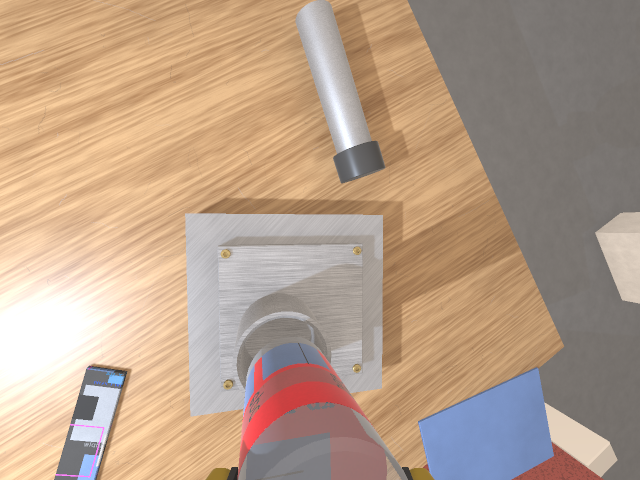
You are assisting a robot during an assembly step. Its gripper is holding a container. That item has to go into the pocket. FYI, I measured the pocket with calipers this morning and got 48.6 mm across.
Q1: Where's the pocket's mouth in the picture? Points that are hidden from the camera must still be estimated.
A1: [283, 360]
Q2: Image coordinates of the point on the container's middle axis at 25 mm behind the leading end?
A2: [294, 399]
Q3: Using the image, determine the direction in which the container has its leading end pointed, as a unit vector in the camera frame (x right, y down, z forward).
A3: [-0.22, 0.06, 0.97]
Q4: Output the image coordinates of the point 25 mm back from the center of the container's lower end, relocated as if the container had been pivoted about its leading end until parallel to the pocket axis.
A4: [294, 404]
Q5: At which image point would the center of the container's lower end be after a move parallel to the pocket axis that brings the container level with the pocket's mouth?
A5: [287, 371]
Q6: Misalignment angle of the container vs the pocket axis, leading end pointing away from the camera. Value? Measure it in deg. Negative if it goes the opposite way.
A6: 6
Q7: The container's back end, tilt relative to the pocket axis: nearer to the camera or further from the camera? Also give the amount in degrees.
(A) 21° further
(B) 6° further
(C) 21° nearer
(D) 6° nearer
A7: D
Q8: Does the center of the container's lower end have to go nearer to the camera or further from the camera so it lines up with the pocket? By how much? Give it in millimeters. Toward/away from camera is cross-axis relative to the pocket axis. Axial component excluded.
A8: 8 mm nearer
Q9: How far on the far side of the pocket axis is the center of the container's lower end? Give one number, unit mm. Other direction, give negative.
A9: 8
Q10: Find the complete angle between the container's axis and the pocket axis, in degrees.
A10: 6
